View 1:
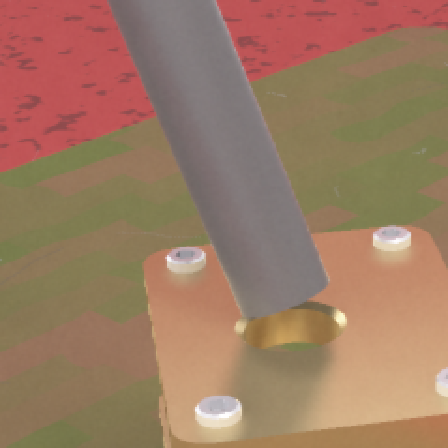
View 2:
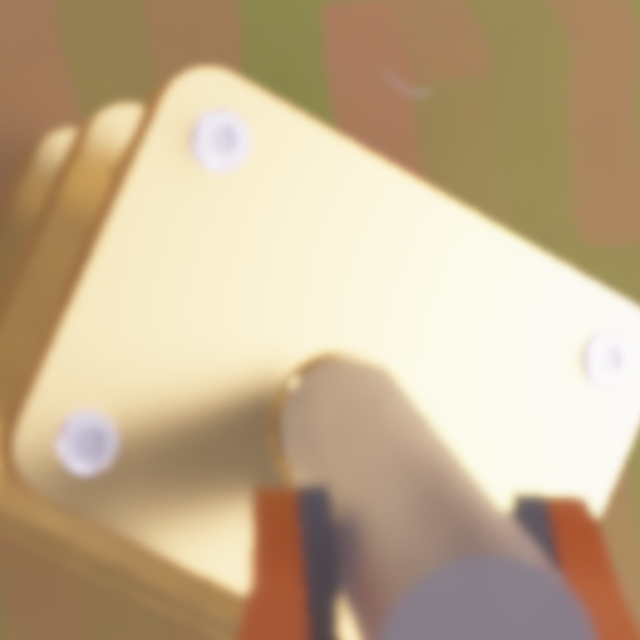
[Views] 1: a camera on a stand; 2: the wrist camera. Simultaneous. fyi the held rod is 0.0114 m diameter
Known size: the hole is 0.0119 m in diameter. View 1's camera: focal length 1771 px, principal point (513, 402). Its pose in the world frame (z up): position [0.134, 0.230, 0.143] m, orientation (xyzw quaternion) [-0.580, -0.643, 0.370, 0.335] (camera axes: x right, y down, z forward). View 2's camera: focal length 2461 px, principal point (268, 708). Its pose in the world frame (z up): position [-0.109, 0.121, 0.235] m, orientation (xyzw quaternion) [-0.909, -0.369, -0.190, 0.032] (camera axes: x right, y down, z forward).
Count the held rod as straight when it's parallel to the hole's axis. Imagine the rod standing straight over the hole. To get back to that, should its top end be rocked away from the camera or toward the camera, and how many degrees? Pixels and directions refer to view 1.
Toward the camera, 11 degrees.
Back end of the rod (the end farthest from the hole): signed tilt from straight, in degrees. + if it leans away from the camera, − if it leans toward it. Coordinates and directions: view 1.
11°
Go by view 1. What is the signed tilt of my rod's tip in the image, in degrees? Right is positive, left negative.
18°
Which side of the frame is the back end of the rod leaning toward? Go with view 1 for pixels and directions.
Left
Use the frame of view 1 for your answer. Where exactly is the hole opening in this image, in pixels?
(291, 325)
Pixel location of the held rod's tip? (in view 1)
(285, 296)
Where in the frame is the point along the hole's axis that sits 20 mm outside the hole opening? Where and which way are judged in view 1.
(280, 172)
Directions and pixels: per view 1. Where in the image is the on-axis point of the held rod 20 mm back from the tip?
(221, 143)
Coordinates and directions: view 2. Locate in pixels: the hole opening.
(342, 428)
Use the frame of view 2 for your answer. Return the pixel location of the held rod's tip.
(348, 426)
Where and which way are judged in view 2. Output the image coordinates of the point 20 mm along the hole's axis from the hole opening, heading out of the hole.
(445, 422)
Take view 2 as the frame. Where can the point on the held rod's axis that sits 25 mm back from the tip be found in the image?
(377, 476)
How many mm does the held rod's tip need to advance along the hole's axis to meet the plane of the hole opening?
3 mm
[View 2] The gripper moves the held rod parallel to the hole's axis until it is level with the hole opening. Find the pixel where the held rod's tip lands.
(331, 427)
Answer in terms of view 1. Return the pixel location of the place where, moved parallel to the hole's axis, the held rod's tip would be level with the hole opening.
(287, 321)
